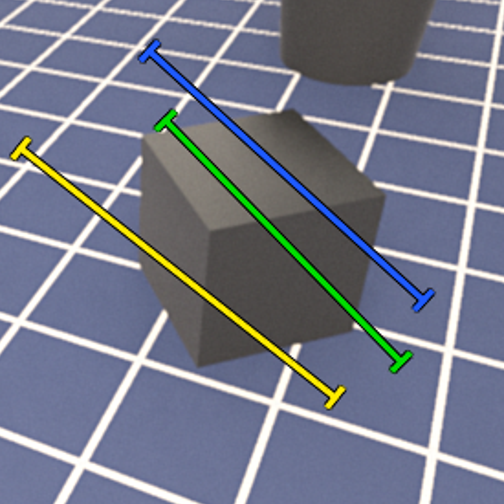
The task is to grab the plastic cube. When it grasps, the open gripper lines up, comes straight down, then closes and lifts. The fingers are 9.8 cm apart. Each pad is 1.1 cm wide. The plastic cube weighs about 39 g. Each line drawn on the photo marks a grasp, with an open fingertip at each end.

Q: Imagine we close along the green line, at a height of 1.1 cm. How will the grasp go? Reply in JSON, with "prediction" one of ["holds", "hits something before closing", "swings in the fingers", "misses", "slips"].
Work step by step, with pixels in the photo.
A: Open fingertips: (165, 120) and (401, 361)
Way in: clear.
The fingers overlap it by 2.4 cm from their tips.
Width at the pads: 3.5 cm
Once gripped, the pads press on it head-on.
Weight: about 39 g
Center of mass: (247, 233), 1.1 cm horizontally from the middle of where it's gripped
The pads can hold that.
Answer: {"prediction": "holds"}
